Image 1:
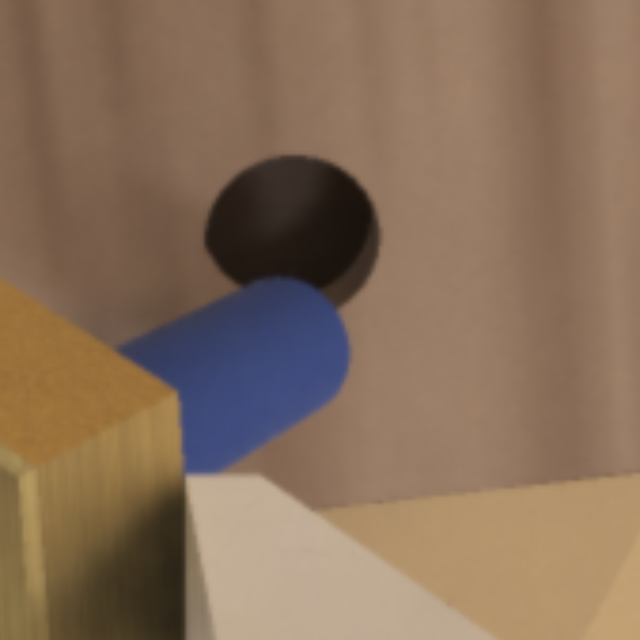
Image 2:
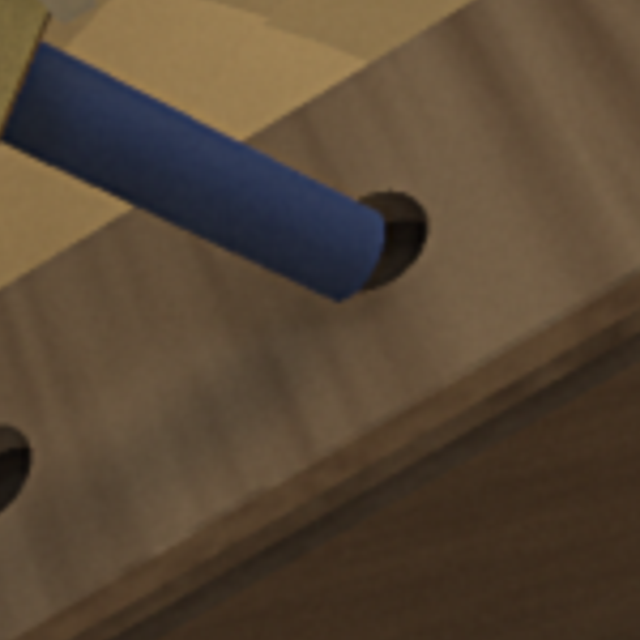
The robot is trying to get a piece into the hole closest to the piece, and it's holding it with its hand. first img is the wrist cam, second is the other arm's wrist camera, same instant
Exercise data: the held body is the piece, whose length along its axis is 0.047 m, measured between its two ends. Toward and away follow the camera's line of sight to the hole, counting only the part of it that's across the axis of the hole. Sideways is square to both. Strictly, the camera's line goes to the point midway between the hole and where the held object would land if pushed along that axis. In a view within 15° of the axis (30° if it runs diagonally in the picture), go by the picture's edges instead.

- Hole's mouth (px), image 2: [372, 241]
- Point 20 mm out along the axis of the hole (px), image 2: [265, 87]
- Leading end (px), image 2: [353, 256]
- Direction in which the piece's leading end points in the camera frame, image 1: [0.46, -0.07, 0.89]
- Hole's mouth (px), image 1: [292, 239]
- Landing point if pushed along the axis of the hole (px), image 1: [276, 318]
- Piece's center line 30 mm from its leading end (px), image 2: [23, 92]
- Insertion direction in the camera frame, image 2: [0.38, 0.45, 0.81]
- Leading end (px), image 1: [283, 347]

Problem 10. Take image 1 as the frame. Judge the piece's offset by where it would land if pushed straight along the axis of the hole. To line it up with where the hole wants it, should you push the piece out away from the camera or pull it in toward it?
Pull in

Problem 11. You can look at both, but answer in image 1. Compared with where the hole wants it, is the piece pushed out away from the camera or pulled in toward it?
Pushed out
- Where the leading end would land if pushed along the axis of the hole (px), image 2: [376, 287]

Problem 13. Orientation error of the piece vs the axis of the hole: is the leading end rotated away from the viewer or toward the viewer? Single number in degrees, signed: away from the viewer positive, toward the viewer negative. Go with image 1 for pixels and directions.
16

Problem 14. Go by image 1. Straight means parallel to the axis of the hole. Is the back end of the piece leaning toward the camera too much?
Yes

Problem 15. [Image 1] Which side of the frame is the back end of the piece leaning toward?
Left
